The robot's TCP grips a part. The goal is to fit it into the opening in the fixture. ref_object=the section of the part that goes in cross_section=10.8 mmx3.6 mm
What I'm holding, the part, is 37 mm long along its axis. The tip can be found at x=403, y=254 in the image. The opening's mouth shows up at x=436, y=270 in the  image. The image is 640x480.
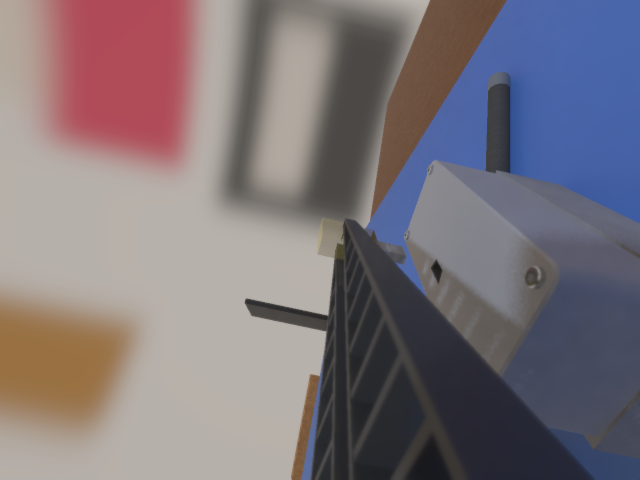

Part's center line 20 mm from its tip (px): x=358, y=244
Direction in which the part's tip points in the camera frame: [0.97, 0.23, 0.09]
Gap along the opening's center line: 14.7 mm
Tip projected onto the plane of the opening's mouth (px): x=436, y=262
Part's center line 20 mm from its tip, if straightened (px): x=357, y=244

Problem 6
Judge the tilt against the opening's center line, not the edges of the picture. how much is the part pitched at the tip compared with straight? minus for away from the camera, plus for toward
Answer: -3°

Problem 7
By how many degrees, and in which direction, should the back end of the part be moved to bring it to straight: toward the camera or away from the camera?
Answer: 3°, away from the camera

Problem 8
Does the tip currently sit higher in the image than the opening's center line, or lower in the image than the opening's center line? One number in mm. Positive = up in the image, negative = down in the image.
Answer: 3.4

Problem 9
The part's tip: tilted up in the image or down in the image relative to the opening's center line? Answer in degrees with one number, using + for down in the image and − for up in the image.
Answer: 1

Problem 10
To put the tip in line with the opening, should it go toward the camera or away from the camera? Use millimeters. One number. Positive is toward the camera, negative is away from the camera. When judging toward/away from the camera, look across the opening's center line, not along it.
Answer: 2.4

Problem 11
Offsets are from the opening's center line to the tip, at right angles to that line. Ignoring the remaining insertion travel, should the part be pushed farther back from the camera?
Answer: No.
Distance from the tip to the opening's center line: 4.1 mm
